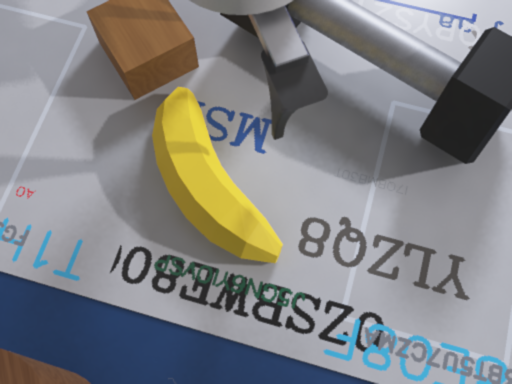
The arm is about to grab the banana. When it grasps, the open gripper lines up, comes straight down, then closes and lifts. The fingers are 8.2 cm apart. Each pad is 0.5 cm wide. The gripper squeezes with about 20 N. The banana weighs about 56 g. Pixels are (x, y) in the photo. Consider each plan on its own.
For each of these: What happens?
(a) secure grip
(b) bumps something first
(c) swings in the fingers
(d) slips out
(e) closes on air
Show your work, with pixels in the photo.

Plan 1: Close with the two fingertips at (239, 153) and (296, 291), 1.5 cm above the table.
Way in: clear.
The fingers overlap it by 0.3 cm from their tips.
They meet a corner or a slope.
That's too steep for friction to hold.
Answer: d

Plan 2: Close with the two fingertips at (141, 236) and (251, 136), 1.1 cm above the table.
Way in: clear.
The fingers overlap it by 1.6 cm from their tips.
Width at the pads: 3.3 cm
Once gripped, the pads press on it about 15° from head-on.
Weight: about 56 g
Center of mass: (202, 175), 0.1 cm horizontally from the middle of where it's gripped
The pads can hold that.
Answer: a
